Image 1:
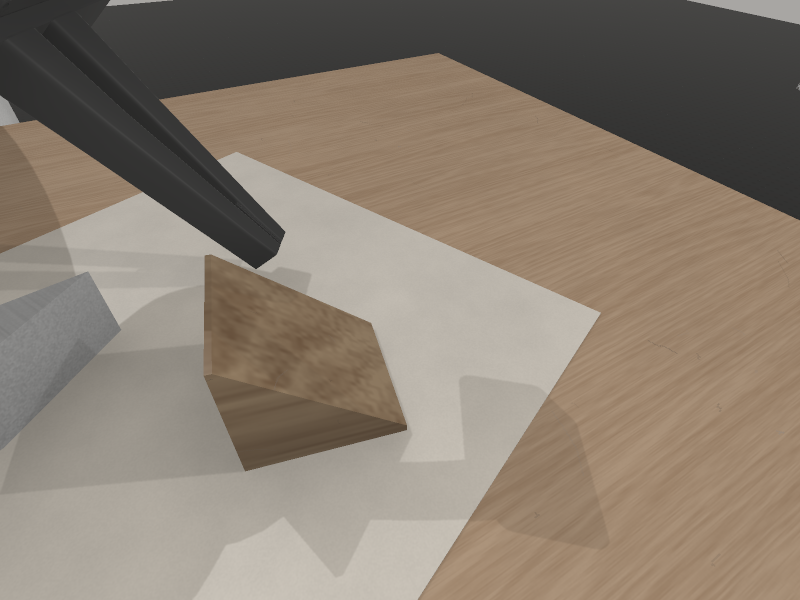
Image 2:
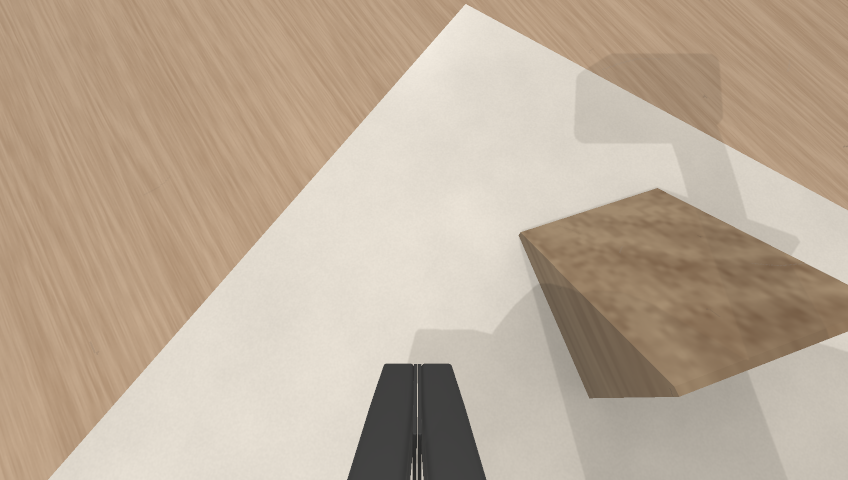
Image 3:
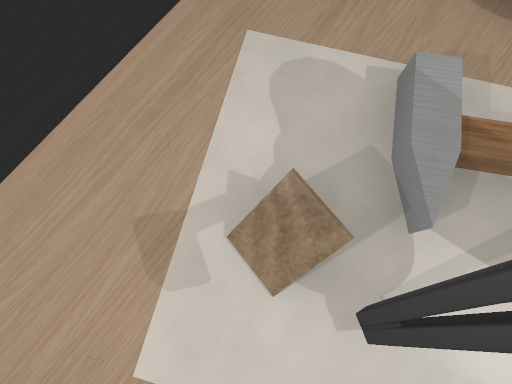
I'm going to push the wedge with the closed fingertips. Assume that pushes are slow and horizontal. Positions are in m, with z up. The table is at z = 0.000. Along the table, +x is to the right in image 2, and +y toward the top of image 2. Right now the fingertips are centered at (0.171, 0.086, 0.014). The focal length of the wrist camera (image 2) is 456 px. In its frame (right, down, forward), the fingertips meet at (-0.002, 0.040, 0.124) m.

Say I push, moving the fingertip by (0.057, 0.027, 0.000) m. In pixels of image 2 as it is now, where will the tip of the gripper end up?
(612, 290)

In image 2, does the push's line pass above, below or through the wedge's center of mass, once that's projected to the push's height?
Above it

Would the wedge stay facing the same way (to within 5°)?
No.
